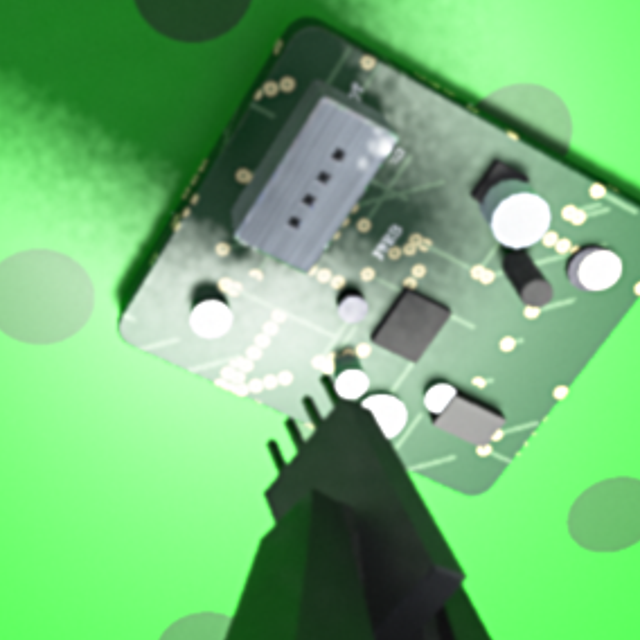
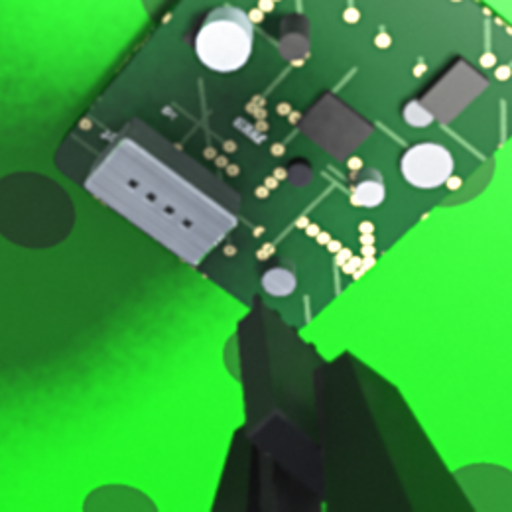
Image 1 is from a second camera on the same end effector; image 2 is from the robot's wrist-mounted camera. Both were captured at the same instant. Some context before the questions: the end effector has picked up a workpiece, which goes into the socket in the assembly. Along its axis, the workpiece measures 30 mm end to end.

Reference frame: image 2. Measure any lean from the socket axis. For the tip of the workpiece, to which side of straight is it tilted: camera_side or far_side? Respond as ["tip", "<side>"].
["tip", "far_side"]
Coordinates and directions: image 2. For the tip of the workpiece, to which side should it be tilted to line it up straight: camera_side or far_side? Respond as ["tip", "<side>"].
["tip", "camera_side"]
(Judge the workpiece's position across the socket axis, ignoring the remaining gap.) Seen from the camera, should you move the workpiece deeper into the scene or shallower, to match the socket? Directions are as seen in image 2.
Shallower
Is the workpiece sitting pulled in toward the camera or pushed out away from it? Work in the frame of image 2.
Pushed out away from the camera, 4.0 mm.
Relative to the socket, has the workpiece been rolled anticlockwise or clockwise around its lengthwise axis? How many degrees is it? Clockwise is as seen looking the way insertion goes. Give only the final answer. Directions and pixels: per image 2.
Clockwise, 6°
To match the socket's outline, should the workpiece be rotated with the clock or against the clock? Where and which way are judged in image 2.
against
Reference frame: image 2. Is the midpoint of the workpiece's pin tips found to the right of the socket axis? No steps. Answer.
Yes
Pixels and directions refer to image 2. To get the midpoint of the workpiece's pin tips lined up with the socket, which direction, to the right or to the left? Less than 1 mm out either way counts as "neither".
Left
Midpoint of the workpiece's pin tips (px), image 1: [297, 409]
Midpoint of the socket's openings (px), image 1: [316, 189]
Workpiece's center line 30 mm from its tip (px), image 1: [399, 625]
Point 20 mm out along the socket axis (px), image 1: [343, 266]
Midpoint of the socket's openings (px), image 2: [160, 204]
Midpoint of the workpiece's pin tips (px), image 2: [284, 321]
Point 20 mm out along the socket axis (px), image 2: [135, 285]
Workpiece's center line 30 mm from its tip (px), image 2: [311, 464]
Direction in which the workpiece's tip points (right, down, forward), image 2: [-0.02, -0.20, 0.98]
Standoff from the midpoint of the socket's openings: 16.6 mm
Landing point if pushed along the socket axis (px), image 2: [288, 250]
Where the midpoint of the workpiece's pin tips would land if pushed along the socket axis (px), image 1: [280, 333]
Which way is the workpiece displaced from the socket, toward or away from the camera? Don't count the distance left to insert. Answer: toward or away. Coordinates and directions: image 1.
away
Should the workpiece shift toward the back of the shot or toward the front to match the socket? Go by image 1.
Toward the front
